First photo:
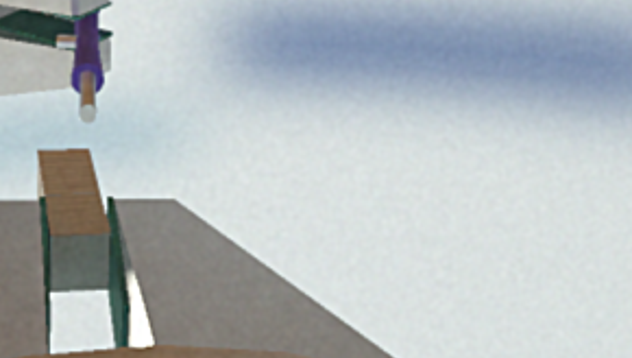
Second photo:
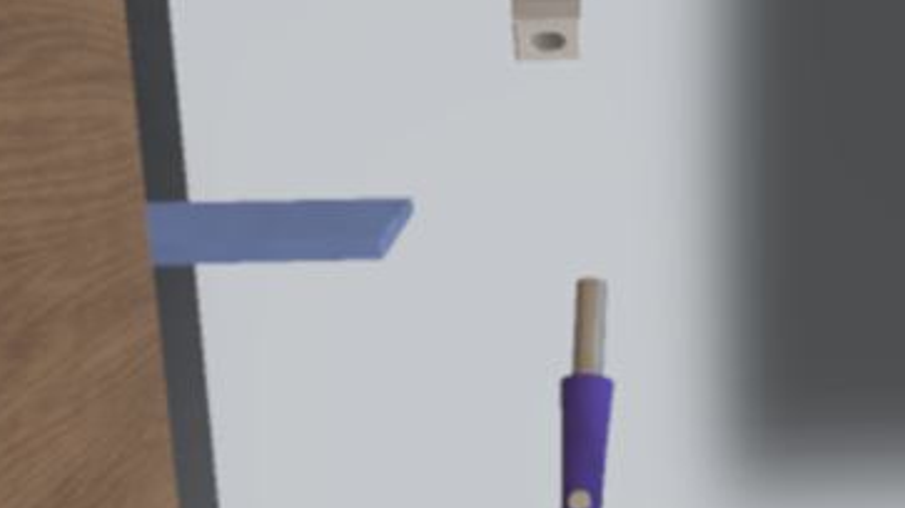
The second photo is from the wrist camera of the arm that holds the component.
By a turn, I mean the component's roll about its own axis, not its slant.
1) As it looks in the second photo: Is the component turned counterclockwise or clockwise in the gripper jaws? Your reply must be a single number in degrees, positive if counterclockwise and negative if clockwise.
5

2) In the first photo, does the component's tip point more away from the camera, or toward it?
toward
